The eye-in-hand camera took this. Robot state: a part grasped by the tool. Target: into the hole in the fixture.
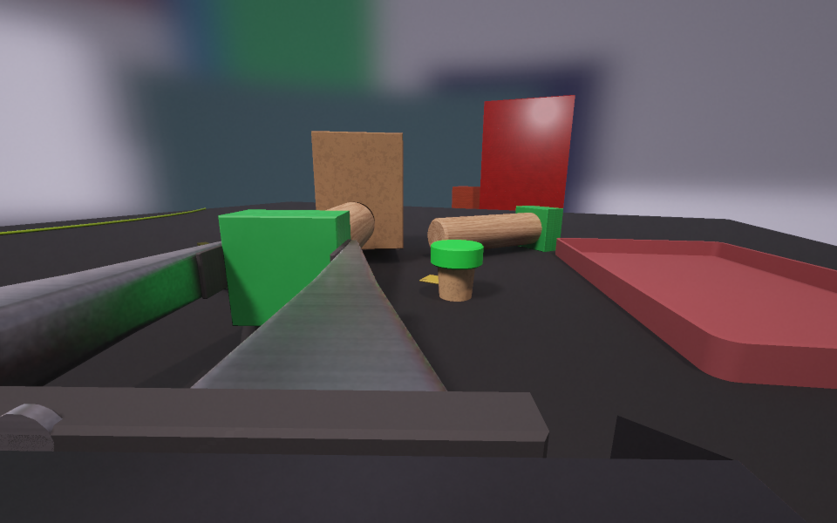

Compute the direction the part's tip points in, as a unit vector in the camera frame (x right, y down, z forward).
[0.01, -0.24, 0.97]
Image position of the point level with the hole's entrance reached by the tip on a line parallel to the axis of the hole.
(354, 220)
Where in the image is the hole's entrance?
(354, 222)
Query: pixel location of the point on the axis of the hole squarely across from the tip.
(353, 225)
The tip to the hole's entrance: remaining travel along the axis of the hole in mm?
Can't tell exactly when looking along the axis: about 10 to 38 mm. A look from the side would help.
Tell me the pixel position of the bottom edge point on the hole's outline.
(355, 242)
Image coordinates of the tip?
(353, 223)
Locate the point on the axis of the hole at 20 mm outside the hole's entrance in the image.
(353, 225)
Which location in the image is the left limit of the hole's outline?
(334, 222)
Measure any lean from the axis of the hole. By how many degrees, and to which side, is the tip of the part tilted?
8° to the right
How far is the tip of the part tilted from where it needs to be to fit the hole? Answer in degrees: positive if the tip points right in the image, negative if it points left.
+8°
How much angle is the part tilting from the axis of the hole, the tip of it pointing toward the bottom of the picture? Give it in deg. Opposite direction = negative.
0
